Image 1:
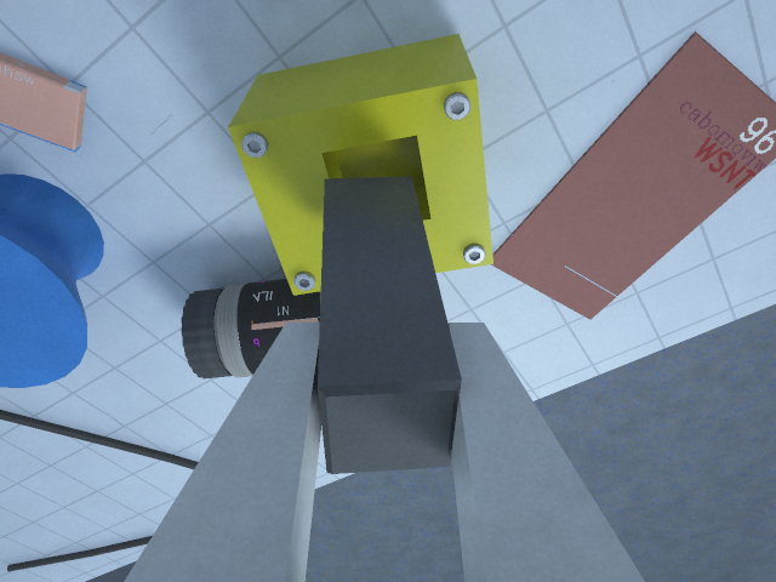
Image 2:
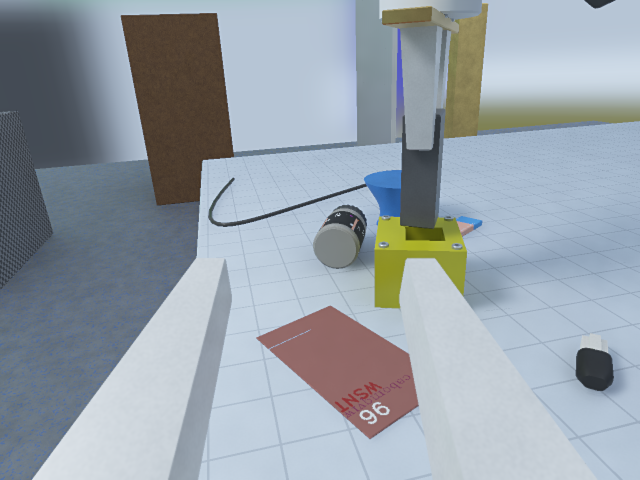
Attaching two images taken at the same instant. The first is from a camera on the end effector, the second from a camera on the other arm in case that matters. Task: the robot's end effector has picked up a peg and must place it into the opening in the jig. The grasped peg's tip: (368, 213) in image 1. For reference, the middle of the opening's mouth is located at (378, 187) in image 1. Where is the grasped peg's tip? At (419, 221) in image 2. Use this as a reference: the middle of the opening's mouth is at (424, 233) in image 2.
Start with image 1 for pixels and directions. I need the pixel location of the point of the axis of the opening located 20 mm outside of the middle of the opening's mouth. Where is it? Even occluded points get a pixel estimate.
(377, 225)
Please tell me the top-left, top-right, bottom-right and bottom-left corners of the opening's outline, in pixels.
(321, 153), (416, 135), (431, 219), (344, 233)
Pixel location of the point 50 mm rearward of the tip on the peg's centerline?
(381, 339)
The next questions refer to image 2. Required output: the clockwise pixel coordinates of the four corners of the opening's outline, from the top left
(405, 226), (442, 227), (445, 241), (405, 240)
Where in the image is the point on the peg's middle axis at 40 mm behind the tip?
(422, 164)
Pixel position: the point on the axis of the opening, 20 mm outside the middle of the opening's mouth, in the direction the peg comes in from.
(425, 205)
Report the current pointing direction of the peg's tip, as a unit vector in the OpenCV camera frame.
[0.06, 0.90, 0.44]
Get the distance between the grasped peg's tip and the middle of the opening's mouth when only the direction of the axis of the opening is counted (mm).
7 mm
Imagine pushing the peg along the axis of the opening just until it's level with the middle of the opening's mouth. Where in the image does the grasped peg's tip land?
(419, 231)
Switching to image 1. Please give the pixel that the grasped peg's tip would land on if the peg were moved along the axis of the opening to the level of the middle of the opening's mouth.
(369, 200)
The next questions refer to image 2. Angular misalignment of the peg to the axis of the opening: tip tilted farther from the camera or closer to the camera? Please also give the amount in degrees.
farther, 4°
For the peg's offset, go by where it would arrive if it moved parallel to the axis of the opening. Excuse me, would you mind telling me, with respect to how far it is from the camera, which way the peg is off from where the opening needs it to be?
Too far from the camera
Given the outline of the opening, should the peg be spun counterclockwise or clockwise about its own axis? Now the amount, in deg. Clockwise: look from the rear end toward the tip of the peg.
counterclockwise, 11°
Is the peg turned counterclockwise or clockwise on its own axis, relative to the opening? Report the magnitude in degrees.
clockwise, 11°
